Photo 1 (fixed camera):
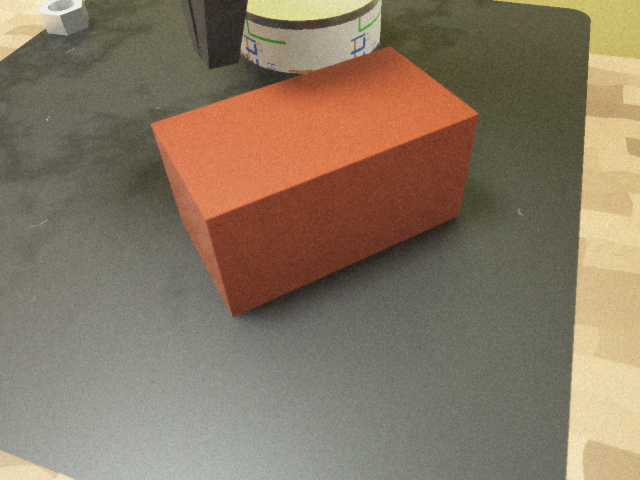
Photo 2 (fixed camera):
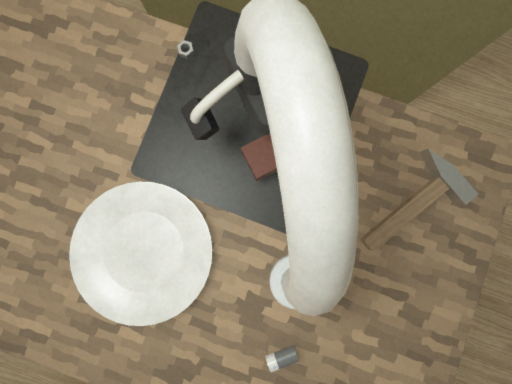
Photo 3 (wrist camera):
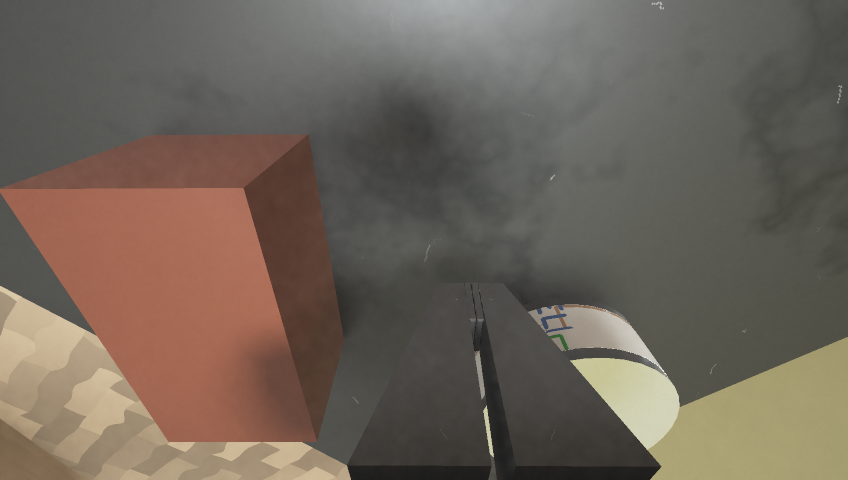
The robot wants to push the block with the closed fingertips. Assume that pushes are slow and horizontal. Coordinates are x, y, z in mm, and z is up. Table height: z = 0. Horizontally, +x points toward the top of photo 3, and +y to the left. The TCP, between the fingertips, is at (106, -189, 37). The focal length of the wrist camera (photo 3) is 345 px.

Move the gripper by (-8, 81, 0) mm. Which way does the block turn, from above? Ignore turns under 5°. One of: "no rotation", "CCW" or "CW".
no rotation

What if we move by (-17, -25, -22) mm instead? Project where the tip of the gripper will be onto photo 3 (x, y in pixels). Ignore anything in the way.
(522, 294)

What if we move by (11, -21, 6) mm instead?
(543, 280)

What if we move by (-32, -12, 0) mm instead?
(495, 363)

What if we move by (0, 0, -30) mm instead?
(460, 248)

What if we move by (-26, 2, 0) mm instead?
(458, 353)
